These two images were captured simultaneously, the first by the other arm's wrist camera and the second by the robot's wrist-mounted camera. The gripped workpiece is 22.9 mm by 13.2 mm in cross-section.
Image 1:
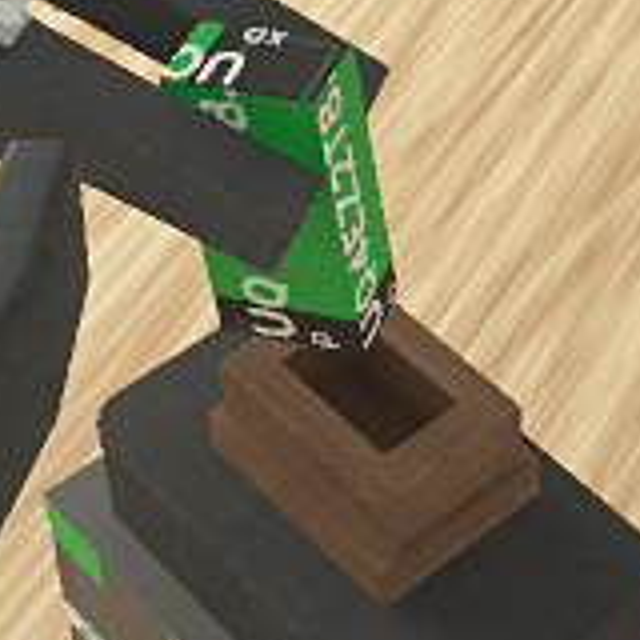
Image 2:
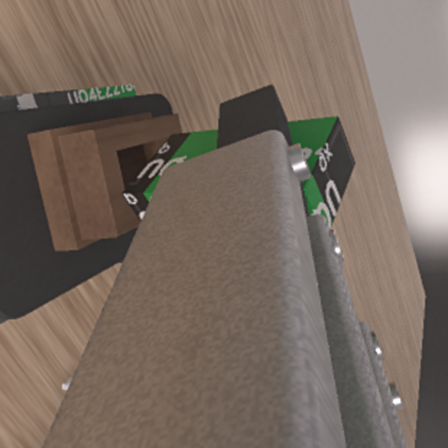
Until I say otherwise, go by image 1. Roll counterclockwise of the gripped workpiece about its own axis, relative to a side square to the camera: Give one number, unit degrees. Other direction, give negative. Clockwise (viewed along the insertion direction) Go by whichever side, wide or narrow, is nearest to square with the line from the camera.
-32
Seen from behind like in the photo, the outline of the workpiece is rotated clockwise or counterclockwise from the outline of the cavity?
counterclockwise
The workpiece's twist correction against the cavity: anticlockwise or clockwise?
The twist correction is clockwise.
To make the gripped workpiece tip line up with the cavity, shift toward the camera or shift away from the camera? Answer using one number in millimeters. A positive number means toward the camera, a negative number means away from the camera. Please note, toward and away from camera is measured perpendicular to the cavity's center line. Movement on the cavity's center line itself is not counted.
6.1
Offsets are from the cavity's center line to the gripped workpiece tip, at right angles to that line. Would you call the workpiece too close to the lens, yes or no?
No
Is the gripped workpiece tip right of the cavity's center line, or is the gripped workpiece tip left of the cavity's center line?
Left
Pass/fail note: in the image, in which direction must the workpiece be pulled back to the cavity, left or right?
Right
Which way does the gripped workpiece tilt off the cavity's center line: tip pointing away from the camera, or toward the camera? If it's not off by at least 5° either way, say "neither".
neither
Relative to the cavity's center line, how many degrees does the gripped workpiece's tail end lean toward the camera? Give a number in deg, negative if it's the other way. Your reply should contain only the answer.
-3
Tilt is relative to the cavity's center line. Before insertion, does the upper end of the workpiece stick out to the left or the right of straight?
left
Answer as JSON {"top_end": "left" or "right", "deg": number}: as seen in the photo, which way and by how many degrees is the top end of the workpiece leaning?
{"top_end": "left", "deg": 5}
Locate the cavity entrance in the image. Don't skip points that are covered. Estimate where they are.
(368,382)
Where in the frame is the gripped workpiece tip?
(310,312)
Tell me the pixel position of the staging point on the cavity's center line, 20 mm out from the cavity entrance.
(362,288)
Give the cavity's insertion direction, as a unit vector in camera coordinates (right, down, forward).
[0.02, 0.76, 0.65]
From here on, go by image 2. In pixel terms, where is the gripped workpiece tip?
(159,182)
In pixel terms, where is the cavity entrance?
(151,168)
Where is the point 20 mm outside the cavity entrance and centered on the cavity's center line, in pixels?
(211,159)
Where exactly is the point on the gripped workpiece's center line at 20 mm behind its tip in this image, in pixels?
(223,179)
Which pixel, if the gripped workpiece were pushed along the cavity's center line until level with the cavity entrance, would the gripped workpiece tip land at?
(131,185)
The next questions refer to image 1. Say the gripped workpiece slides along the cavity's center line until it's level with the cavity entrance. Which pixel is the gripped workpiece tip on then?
(314,355)
